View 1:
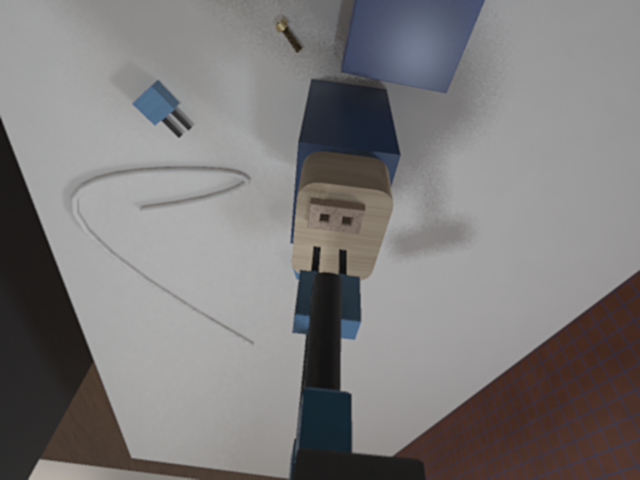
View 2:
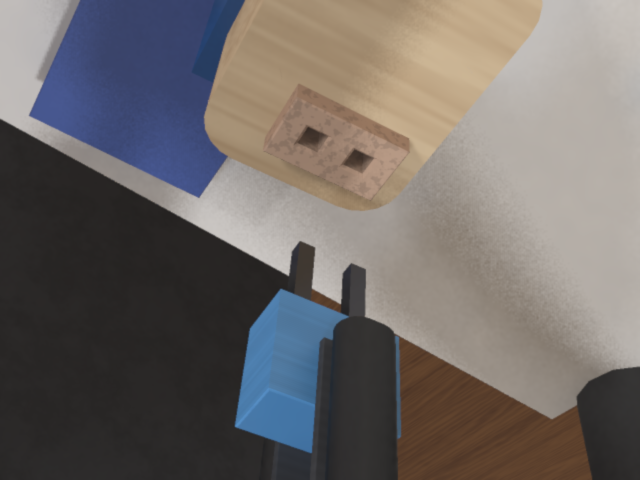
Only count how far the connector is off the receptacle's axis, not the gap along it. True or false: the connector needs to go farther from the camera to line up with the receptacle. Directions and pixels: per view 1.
True
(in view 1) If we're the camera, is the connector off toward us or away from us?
toward us
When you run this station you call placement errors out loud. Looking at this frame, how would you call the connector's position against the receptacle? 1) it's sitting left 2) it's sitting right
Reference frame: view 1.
1
